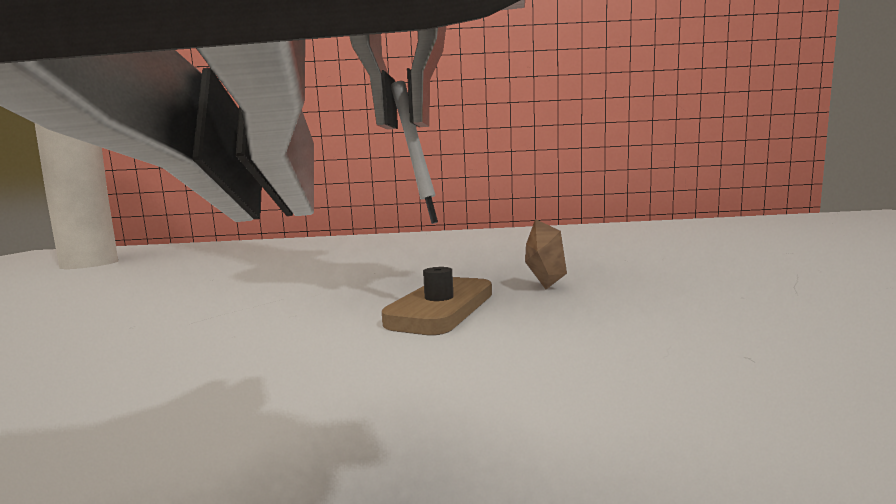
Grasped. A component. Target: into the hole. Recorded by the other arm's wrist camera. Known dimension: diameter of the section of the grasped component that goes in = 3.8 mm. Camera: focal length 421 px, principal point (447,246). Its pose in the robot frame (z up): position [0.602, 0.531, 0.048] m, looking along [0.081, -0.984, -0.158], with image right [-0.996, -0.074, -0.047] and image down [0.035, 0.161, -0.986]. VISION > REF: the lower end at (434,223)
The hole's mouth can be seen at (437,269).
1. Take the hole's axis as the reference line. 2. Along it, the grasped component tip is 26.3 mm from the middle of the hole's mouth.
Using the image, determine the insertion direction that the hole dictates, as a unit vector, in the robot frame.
[0.00, 0.00, -1.00]
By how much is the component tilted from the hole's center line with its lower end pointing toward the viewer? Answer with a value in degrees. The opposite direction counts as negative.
12
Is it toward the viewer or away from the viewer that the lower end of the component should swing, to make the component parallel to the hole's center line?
Away
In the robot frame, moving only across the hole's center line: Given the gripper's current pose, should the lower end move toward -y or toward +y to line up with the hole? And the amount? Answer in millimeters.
Can't tell exactly from this view: somewhere between 5 mm -y and 5 mm +y. A closer look or another angle would help.
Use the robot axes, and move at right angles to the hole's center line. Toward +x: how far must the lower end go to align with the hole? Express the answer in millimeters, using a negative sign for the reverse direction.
0
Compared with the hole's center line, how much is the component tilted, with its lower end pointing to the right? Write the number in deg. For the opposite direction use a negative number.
12
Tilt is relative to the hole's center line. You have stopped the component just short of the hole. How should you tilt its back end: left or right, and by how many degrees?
Right, 12°
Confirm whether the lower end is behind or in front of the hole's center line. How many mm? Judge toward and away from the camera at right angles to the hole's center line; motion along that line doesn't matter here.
Hard to tell from this view: probably between 8 mm in front and 4 mm behind. A closer look or another angle would help.
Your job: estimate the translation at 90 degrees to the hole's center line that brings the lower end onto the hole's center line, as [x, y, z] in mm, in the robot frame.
[-0.1, -1.0, 0.0]
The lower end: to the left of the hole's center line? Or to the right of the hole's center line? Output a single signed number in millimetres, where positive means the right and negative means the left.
0
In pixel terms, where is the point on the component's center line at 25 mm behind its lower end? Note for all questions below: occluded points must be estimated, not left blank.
(423,179)
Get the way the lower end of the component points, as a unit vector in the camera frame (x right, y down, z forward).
[0.26, 0.97, -0.05]
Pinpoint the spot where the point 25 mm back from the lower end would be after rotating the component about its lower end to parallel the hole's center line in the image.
(432,176)
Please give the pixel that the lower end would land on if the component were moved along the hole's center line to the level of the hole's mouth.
(437,270)
